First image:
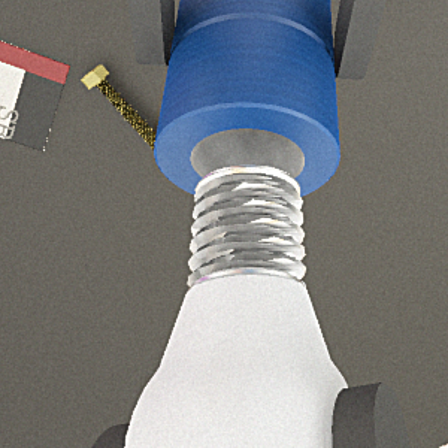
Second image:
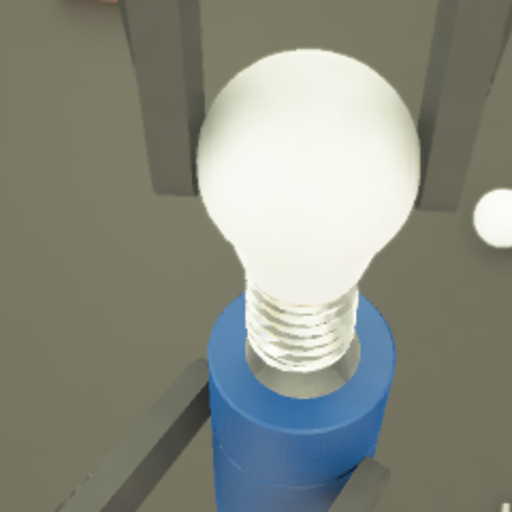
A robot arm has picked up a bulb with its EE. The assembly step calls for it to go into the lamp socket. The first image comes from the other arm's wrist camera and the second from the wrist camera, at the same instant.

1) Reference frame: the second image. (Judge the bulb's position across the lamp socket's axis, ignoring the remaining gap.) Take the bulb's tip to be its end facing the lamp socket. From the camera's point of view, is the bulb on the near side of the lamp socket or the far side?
The near side.

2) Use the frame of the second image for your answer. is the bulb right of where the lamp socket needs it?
no

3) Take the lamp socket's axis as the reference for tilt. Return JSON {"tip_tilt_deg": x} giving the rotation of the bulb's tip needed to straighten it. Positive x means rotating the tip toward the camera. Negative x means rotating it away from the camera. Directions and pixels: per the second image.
{"tip_tilt_deg": -3}
